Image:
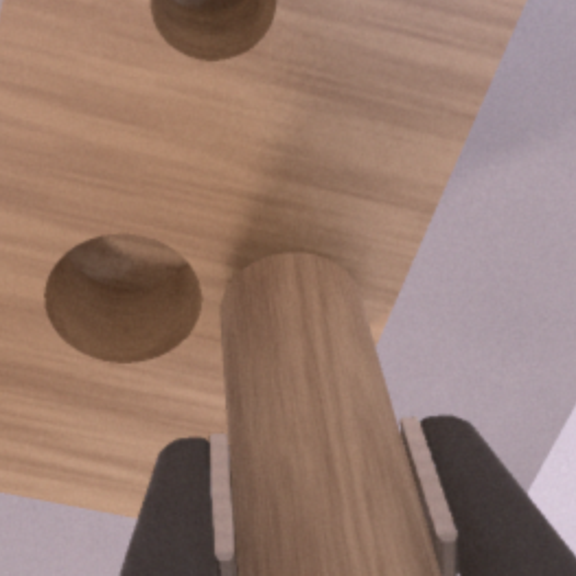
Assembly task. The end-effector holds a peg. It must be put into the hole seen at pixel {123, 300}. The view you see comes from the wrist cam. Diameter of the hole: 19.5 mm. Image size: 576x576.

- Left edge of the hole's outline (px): (44, 304)
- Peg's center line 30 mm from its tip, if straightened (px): (327, 518)
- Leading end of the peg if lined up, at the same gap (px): (122, 309)
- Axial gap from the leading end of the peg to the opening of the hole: 2 mm
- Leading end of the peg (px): (290, 312)
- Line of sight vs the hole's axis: 38°
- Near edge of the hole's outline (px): (117, 233)

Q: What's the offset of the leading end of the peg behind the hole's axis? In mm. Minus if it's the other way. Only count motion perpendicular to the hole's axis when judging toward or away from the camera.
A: +2
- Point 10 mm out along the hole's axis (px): (119, 355)
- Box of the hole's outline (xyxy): [44, 234, 201, 362]
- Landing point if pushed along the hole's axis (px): (289, 303)
